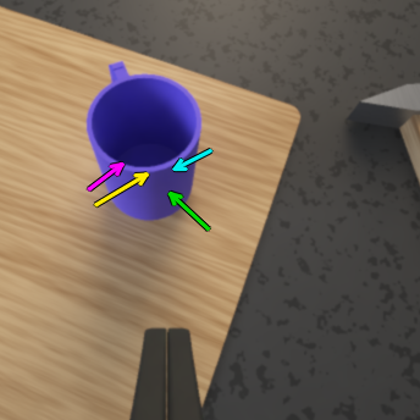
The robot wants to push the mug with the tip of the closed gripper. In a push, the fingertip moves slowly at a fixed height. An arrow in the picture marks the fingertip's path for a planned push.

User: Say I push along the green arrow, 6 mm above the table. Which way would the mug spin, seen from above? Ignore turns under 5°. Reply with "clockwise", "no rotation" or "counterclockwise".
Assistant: no rotation
